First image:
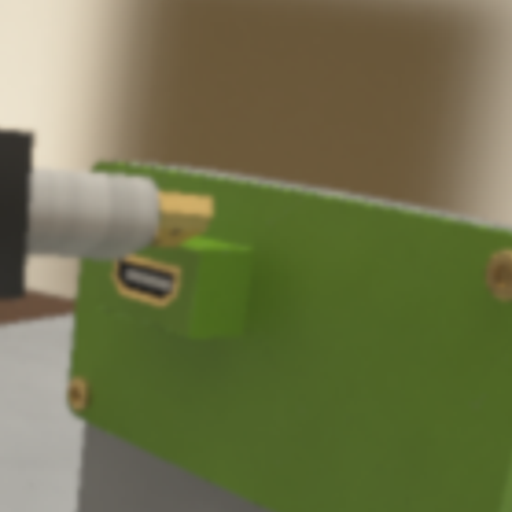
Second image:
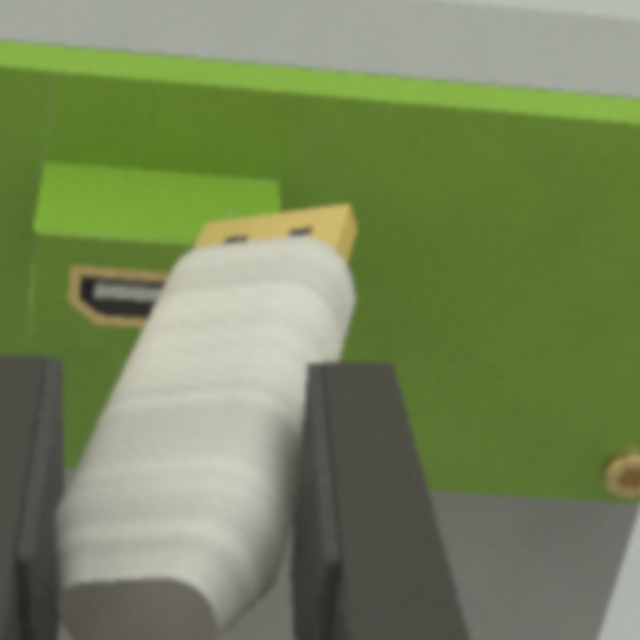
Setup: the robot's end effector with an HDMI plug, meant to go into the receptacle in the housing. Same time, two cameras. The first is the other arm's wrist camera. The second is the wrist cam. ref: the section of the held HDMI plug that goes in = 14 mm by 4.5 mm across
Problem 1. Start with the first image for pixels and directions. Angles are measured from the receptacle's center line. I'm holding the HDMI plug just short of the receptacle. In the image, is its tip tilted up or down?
Down
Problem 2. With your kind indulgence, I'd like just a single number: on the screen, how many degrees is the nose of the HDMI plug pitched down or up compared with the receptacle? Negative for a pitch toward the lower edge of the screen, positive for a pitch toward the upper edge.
-3°
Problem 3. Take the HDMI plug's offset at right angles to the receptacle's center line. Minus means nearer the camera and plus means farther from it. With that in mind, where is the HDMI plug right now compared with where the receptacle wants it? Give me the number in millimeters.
-12.8 mm
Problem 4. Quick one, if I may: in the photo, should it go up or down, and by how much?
Down, 8.6 mm
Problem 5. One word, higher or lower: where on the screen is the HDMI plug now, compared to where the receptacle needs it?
higher
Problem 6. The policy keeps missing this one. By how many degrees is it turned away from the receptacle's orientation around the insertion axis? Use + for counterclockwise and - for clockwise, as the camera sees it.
22°
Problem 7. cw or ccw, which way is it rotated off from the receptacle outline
ccw
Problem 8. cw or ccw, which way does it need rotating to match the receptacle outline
cw
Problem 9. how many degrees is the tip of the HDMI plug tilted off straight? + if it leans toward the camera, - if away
+14°
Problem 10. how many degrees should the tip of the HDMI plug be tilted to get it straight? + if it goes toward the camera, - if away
-14°
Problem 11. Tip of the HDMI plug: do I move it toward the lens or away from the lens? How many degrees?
Away from the lens, 14°
